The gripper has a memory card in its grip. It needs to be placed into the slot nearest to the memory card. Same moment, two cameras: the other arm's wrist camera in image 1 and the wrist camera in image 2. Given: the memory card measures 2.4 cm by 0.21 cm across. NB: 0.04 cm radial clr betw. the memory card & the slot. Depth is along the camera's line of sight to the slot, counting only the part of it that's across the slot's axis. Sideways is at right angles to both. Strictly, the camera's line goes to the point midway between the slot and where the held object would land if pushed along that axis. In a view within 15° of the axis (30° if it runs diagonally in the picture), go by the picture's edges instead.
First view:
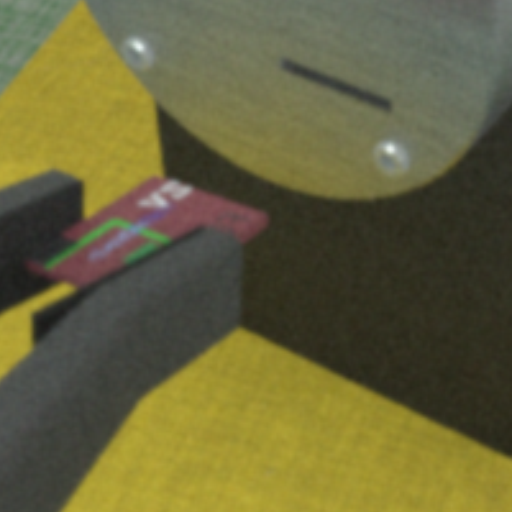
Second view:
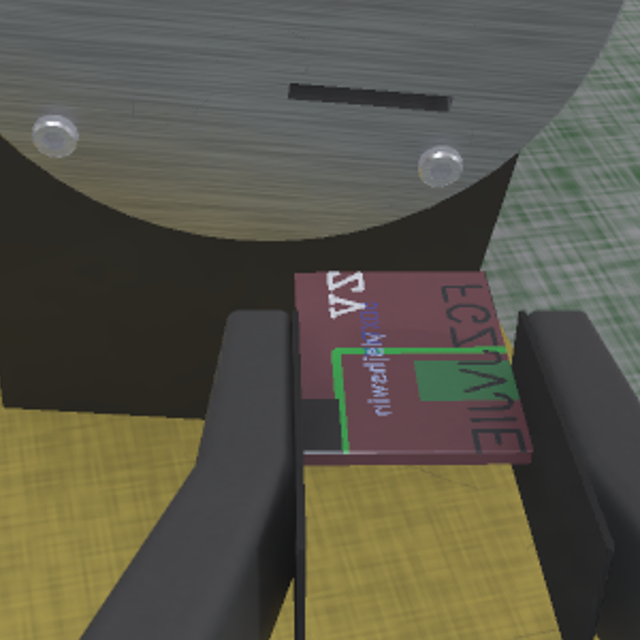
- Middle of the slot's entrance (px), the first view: (335, 84)
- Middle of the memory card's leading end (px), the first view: (210, 199)
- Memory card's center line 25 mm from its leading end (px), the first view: (113, 266)
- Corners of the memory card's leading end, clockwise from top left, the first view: (155, 174), (267, 213), (268, 224), (156, 184)
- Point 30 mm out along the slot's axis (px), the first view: (239, 172)
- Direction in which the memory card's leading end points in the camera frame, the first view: [0.54, -0.49, 0.69]
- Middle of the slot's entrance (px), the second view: (370, 97)
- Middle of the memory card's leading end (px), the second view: (389, 277)
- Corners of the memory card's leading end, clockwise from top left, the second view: (294, 271), (484, 270), (482, 283), (294, 285)
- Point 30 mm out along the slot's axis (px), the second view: (384, 233)
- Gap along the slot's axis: 38.4 mm
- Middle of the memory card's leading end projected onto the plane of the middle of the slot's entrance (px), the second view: (370, 97)
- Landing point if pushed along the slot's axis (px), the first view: (335, 84)
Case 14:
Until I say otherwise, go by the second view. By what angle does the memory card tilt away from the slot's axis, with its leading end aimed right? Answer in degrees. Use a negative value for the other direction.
-2
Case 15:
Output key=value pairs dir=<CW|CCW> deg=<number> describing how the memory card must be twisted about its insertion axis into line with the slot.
dir=CW deg=6
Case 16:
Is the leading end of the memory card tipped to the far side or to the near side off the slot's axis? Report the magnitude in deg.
Far side, 9°
